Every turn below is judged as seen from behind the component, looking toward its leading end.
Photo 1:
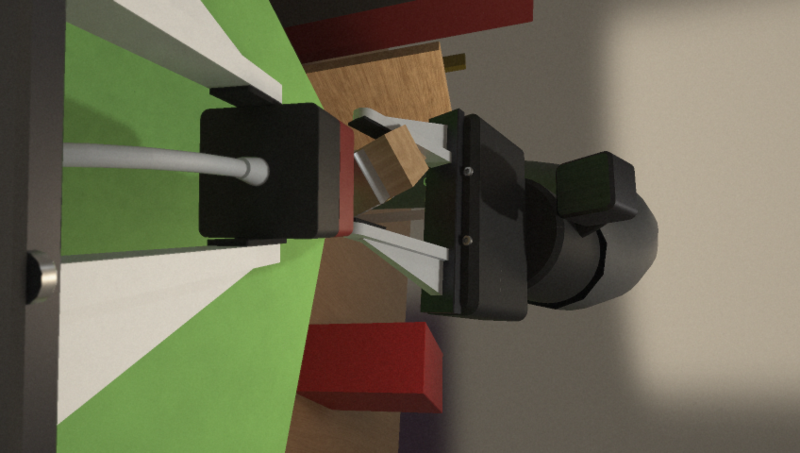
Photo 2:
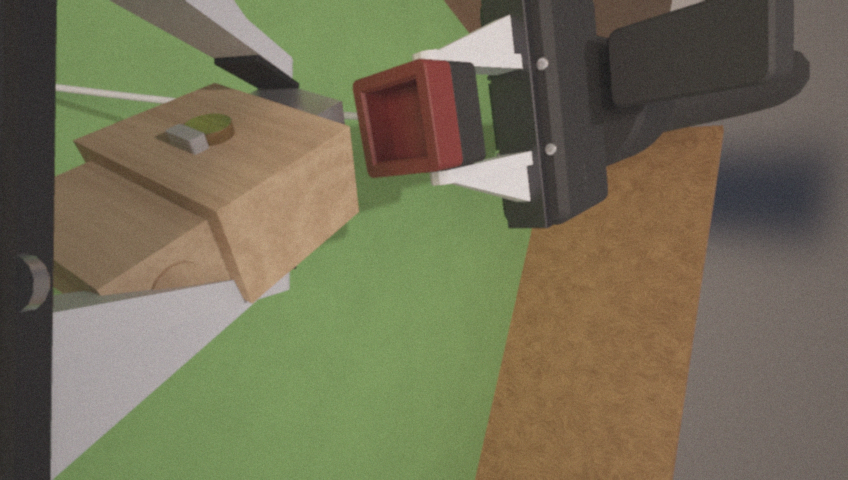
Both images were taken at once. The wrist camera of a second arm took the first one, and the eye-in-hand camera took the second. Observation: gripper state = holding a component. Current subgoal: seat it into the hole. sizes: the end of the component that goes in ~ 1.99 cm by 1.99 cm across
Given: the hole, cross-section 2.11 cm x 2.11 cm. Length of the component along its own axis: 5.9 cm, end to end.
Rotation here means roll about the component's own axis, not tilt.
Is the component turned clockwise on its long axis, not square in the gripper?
Yes
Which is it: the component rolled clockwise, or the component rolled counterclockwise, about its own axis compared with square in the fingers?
Clockwise
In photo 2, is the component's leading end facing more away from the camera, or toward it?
Away
